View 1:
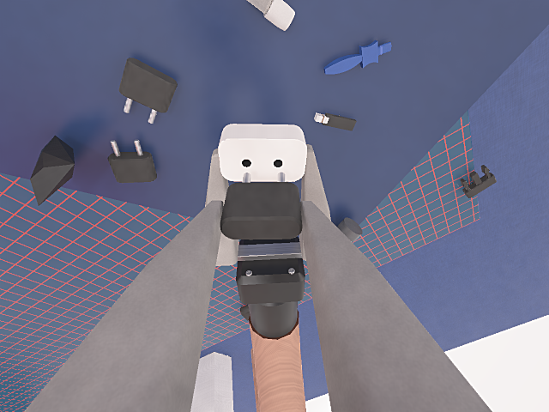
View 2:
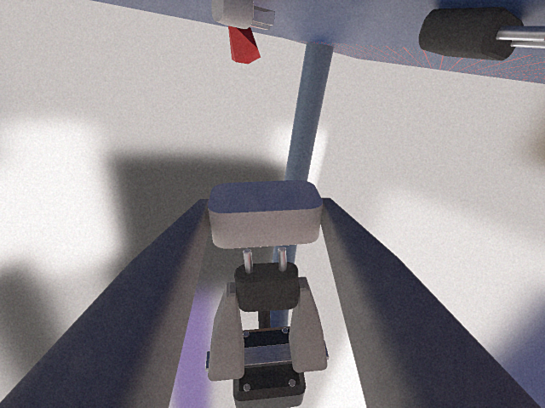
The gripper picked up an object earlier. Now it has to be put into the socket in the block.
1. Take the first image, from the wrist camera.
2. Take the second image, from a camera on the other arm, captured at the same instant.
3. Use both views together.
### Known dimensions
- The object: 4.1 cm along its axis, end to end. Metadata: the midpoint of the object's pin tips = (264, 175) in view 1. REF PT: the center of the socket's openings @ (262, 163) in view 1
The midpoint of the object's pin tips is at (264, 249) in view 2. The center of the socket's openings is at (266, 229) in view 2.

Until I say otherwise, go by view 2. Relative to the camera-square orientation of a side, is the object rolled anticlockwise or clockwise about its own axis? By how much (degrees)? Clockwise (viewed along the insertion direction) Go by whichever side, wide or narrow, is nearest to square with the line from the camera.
anticlockwise, 2 degrees

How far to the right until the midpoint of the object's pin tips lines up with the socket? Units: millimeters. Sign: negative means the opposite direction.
1.1

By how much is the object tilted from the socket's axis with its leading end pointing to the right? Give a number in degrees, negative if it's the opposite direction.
-2

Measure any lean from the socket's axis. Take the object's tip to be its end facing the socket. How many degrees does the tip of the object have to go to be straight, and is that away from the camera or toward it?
2°, toward the camera
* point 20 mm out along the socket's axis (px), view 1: (262, 183)
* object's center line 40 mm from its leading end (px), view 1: (261, 228)
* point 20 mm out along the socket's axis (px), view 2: (266, 259)
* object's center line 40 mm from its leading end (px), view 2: (268, 300)
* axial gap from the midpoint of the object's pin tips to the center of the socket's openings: 14.7 mm
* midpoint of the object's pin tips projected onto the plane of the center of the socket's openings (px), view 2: (264, 227)
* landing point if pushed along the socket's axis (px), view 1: (264, 161)
